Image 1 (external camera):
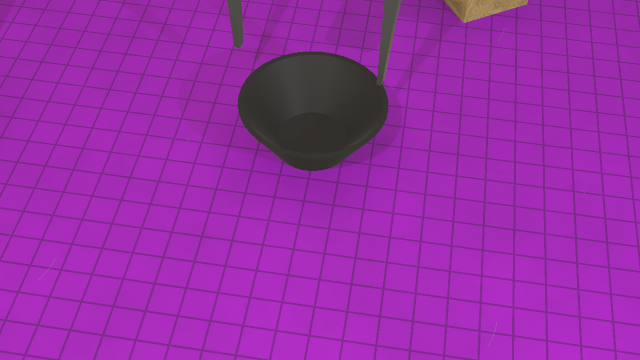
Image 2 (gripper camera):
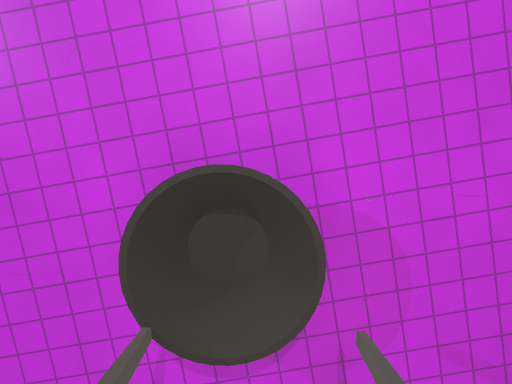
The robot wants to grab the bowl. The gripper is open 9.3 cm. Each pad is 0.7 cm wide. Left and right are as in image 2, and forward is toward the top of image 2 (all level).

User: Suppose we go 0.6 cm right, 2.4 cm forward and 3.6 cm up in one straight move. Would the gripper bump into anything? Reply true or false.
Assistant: false
